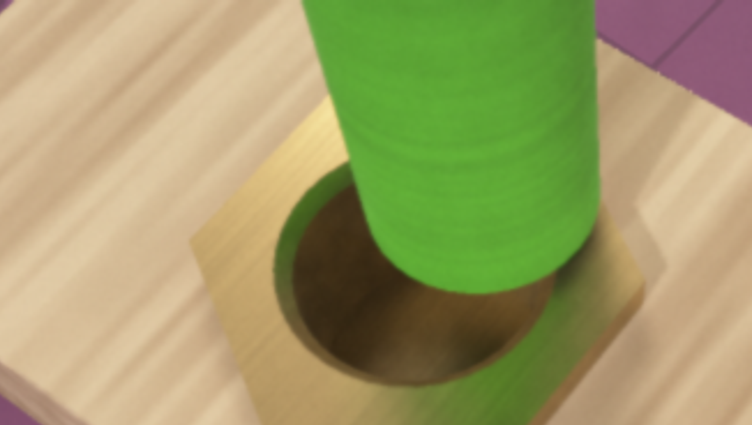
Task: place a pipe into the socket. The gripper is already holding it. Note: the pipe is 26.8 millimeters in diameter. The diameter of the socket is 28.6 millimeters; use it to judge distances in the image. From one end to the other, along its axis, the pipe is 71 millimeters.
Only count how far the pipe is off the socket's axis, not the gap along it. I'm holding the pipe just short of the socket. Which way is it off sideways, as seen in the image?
Right.
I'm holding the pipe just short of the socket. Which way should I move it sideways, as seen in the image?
Left.
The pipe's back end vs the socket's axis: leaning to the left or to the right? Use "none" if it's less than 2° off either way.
none
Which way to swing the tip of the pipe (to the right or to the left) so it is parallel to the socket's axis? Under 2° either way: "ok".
ok
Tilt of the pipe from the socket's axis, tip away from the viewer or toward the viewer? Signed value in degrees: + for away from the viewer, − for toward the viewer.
-2.3
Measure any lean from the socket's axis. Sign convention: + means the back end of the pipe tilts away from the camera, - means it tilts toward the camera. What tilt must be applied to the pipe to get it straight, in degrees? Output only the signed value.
-2.3
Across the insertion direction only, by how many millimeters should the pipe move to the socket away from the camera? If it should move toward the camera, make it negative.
-5.9 mm
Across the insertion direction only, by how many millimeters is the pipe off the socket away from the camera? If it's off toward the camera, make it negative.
+5.9 mm
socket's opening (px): (414, 260)
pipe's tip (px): (482, 193)
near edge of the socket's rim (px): (432, 370)
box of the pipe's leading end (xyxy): [365, 100, 600, 292]
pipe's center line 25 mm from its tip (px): (455, 24)
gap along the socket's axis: 2.2 mm
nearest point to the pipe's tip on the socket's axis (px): (412, 249)
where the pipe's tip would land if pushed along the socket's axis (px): (484, 204)
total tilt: 2.7°
